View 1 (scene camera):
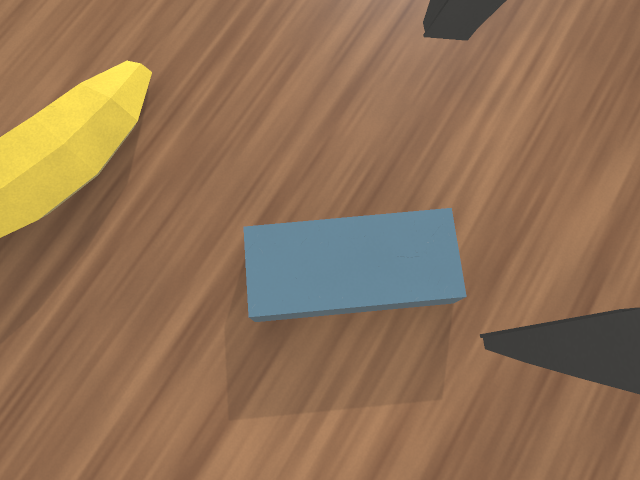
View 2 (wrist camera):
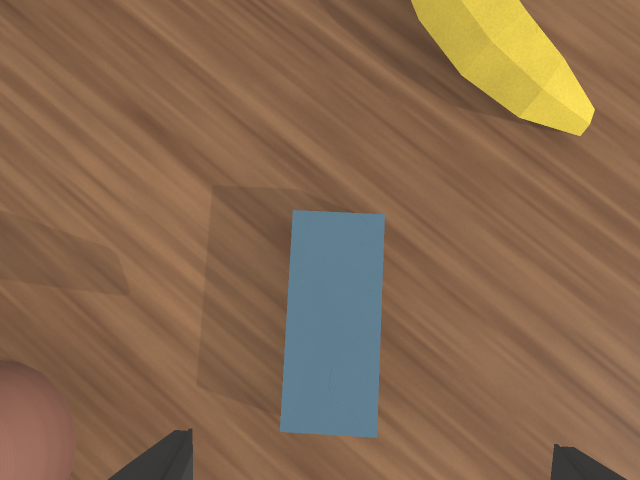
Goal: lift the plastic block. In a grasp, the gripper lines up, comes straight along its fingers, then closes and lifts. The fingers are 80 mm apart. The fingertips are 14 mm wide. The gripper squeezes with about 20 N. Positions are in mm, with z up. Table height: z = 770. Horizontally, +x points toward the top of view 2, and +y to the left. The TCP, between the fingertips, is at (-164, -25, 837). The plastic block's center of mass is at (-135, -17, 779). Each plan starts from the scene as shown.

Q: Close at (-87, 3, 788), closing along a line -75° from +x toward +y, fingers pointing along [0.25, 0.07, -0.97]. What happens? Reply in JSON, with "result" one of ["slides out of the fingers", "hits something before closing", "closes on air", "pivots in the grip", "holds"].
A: {"result": "closes on air"}

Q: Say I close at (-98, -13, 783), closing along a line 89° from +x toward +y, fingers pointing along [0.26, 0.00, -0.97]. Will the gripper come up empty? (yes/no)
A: no

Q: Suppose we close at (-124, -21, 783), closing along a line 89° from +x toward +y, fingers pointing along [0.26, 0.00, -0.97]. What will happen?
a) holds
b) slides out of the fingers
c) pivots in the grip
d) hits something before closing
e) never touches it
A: a

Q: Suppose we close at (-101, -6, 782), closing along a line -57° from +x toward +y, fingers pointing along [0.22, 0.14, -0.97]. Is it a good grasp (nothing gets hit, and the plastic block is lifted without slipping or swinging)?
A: No

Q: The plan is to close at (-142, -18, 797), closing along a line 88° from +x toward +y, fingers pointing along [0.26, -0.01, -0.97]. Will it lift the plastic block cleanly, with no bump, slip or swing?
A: No.

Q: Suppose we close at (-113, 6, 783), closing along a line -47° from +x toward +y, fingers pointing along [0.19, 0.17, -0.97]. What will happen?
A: It slips out as the fingers close.

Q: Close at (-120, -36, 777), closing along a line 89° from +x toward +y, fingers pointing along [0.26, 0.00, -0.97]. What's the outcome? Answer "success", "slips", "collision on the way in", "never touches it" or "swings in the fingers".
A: success

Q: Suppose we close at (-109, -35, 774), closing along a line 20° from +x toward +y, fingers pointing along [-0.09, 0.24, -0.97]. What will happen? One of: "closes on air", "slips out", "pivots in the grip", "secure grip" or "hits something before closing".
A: slips out

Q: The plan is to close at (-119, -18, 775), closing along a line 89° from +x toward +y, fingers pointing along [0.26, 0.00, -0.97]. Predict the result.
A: It's held firmly, and lifts cleanly.

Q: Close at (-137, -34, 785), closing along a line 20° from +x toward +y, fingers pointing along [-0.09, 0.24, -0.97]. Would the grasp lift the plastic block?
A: No

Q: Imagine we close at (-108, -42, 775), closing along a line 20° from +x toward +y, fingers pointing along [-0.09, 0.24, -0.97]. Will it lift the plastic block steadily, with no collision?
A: No.
